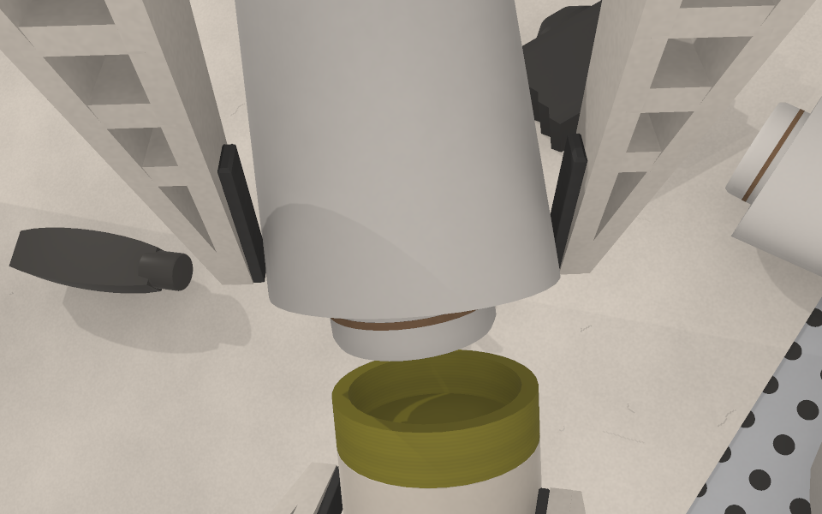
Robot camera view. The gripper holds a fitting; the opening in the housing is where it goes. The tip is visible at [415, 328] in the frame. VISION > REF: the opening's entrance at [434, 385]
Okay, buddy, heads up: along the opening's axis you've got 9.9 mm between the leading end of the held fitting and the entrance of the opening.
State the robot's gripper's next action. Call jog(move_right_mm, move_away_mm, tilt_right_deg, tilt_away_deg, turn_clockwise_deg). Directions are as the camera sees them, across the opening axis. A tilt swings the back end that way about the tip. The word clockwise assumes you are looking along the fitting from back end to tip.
jog(2.3, 2.0, 4, 2, 0)
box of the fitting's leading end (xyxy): [338, 302, 492, 360]
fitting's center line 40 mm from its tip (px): [376, 49]
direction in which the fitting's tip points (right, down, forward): [0.13, 0.96, 0.25]
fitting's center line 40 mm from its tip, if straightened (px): [395, 48]
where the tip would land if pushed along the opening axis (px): [419, 391]
